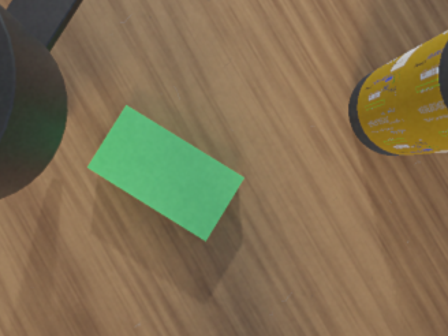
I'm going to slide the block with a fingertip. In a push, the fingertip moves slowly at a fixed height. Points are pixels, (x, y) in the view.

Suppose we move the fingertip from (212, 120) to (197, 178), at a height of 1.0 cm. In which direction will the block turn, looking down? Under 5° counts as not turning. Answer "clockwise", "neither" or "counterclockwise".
clockwise
